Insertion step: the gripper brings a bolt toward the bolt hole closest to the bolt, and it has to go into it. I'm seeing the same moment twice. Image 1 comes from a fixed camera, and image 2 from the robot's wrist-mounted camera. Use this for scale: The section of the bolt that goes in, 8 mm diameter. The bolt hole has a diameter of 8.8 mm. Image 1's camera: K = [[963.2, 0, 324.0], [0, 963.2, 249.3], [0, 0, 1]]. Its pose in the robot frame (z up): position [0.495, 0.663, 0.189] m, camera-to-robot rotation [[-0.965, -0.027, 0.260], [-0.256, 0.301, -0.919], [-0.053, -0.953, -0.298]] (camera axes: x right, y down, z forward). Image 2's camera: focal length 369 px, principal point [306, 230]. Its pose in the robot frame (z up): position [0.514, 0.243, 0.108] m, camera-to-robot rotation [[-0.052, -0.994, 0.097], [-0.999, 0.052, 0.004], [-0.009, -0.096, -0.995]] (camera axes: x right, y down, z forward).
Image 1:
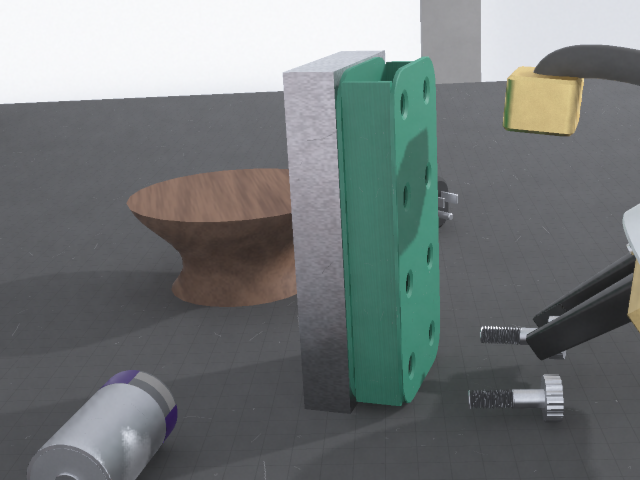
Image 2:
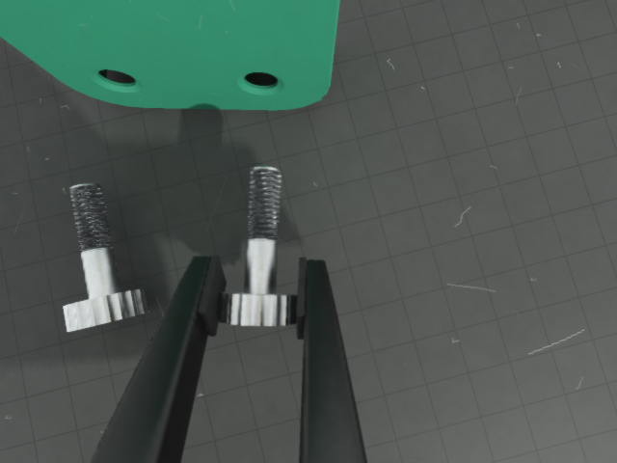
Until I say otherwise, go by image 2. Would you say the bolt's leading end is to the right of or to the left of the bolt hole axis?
right
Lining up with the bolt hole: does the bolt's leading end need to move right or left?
left
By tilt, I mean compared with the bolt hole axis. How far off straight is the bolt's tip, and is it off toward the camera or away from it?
3°, away from the camera
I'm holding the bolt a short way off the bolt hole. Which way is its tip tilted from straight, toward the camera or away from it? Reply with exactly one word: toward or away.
away
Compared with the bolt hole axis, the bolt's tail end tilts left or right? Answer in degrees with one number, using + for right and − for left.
-1
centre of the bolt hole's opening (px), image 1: [431, 333]
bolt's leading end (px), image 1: [481, 334]
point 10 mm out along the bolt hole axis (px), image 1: [453, 334]
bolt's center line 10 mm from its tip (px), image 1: [503, 335]
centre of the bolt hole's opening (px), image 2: [260, 84]
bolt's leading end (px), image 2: [266, 170]
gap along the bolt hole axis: 22.7 mm
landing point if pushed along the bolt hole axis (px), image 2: [268, 84]
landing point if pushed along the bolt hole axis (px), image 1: [432, 330]
